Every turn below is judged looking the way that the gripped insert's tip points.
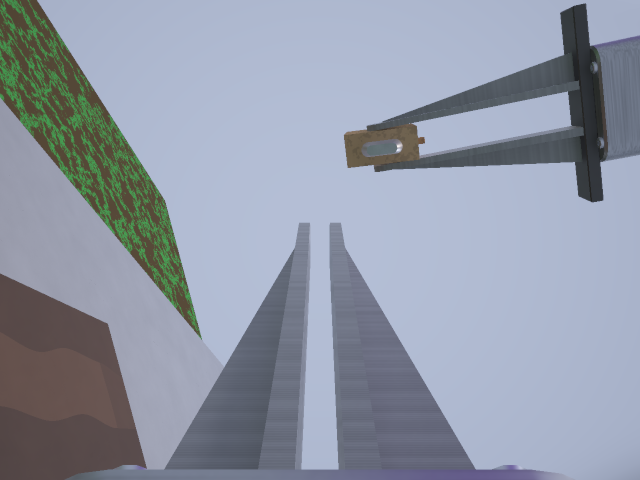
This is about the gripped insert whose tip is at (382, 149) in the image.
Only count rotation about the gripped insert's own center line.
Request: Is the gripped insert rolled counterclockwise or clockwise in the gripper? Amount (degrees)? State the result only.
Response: Counterclockwise, 4°
